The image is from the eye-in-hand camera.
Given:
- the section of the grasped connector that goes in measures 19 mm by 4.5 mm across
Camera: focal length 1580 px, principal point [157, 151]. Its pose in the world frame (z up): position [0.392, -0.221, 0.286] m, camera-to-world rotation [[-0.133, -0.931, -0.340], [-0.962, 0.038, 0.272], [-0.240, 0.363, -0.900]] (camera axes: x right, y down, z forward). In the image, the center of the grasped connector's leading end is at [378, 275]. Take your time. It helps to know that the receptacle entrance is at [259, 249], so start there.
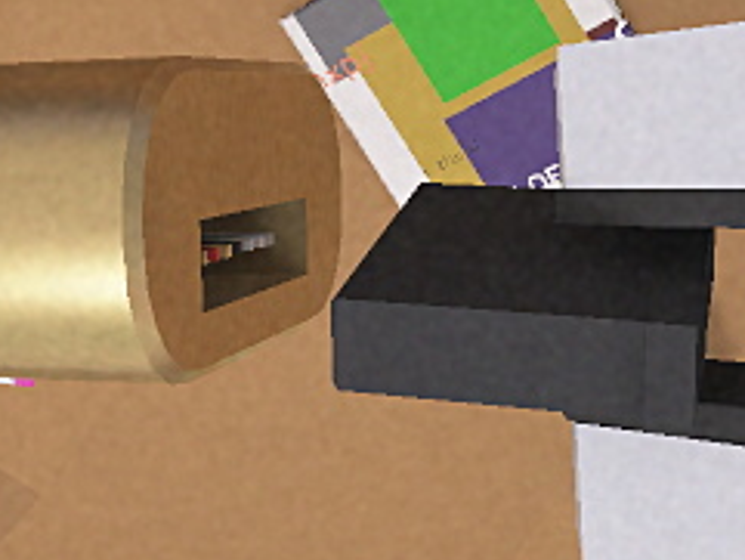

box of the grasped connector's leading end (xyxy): [328, 182, 417, 389]
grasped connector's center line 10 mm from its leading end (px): [579, 289]
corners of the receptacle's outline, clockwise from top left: [199, 219], [306, 197], [308, 274], [202, 313]
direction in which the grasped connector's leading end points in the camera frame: [-0.93, -0.04, 0.36]
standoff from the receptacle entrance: 9.2 mm
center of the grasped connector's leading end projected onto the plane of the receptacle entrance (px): [208, 273]
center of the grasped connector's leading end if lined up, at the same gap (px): [415, 250]
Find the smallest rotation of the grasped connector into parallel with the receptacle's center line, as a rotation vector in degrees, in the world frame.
[0, 0, 3]
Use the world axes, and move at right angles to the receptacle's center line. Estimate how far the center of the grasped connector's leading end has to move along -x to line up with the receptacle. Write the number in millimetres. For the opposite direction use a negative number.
2.4
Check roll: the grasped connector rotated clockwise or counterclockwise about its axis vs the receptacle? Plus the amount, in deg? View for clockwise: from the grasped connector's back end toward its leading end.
counterclockwise, 13 degrees
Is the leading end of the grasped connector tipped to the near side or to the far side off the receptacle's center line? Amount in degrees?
near side, 1 degree
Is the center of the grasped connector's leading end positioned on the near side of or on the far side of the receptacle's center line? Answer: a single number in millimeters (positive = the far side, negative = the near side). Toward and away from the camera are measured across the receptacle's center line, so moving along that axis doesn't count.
-8.5
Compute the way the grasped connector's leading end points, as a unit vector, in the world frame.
[0.04, 0.99, -0.11]
